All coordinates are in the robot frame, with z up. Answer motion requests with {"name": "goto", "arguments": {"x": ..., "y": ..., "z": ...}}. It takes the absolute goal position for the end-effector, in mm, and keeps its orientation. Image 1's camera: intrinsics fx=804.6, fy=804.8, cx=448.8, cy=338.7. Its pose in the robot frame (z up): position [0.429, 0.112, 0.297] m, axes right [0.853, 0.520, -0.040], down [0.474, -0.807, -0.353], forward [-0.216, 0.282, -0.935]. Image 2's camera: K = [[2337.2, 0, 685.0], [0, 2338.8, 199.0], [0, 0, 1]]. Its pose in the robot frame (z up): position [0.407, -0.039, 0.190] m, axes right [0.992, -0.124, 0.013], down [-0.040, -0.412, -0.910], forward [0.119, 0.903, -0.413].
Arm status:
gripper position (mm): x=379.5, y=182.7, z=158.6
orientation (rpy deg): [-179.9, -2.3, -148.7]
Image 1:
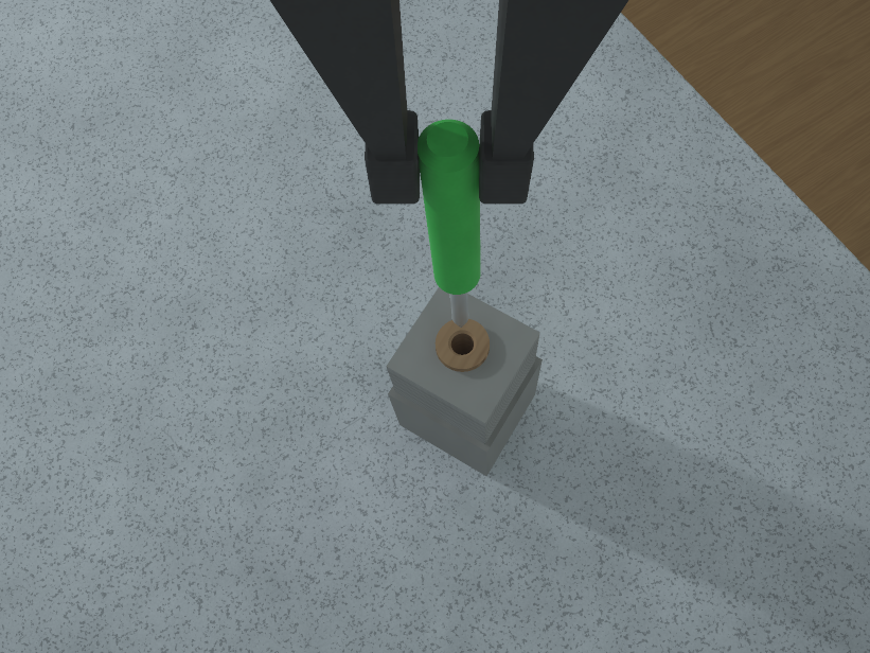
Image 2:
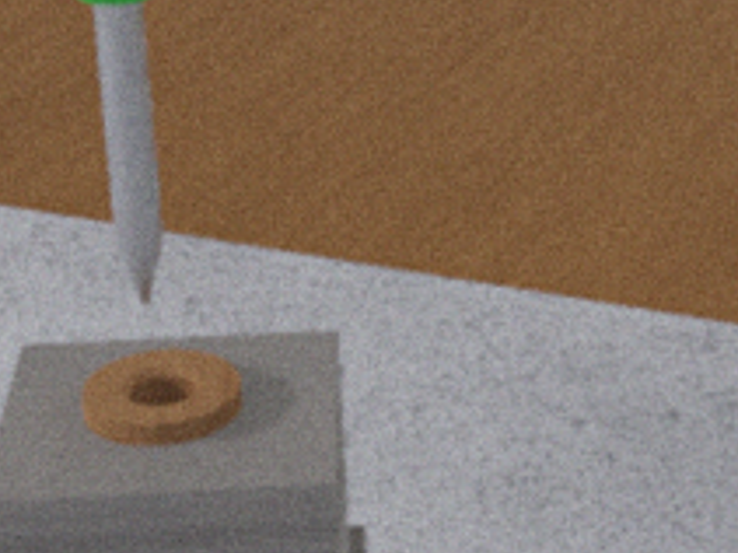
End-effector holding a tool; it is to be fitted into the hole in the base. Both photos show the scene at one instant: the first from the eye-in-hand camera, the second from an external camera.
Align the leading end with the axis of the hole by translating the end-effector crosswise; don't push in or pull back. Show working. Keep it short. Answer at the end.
Now at x=379.5, y=182.7, z=158.6
Move by x=1.1, y=-1.5, z=0.0
x: 379.5 + 1.1 = 380.6
y: 182.7 - 1.5 = 181.2
z: 158.6 + 0.0 = 158.6
=> {"name": "goto", "arguments": {"x": 380.6, "y": 181.2, "z": 158.6}}
